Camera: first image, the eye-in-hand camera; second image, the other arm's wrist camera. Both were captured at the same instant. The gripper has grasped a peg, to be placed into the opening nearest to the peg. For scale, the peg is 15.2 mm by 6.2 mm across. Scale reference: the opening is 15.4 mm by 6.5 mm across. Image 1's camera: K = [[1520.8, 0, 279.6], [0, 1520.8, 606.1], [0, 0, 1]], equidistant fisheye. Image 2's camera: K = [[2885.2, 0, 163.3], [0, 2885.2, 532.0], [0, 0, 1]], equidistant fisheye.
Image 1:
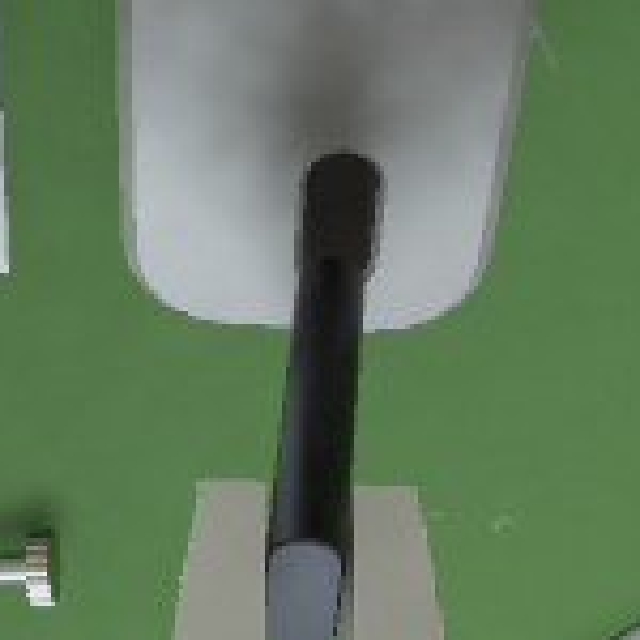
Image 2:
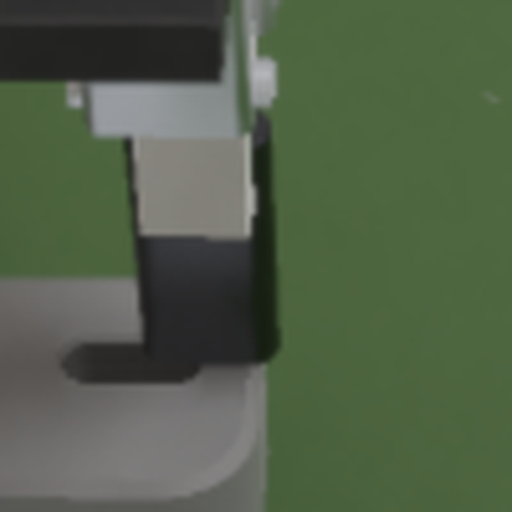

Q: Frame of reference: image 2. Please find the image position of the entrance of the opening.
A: (131, 359)
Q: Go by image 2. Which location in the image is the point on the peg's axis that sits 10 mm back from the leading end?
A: (207, 282)
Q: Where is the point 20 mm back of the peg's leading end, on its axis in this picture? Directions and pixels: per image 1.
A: (313, 476)
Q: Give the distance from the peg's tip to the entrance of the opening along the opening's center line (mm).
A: 2.6 mm
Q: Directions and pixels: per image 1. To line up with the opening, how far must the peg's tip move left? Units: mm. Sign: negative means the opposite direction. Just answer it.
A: -1.2
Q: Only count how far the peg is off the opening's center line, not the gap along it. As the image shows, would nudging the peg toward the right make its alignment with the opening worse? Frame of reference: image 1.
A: No
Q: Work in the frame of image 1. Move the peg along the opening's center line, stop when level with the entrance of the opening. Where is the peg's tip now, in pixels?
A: (327, 297)
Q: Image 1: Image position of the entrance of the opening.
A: (339, 224)
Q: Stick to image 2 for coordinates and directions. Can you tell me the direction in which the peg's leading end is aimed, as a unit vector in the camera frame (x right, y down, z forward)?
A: [0.06, 0.62, 0.78]
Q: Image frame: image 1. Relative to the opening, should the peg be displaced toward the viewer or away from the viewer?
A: Toward the viewer
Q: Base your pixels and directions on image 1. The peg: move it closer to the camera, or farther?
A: Closer
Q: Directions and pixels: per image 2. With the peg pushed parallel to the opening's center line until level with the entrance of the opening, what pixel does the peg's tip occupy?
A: (212, 363)
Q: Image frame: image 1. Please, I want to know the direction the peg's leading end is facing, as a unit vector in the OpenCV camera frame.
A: [0.08, -0.80, 0.59]
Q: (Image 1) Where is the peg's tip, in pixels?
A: (328, 316)
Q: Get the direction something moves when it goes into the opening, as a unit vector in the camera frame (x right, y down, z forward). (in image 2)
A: [0.05, 0.68, 0.73]
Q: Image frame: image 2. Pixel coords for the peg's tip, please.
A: (211, 345)
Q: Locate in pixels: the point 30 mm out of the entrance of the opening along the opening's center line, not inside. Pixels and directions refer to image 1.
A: (345, 473)
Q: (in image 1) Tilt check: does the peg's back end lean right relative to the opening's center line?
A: No
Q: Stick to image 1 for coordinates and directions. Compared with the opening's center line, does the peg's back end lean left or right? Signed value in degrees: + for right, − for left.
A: -4
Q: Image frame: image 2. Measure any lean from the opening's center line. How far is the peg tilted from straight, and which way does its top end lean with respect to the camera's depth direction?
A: 4 degrees, top end toward the camera
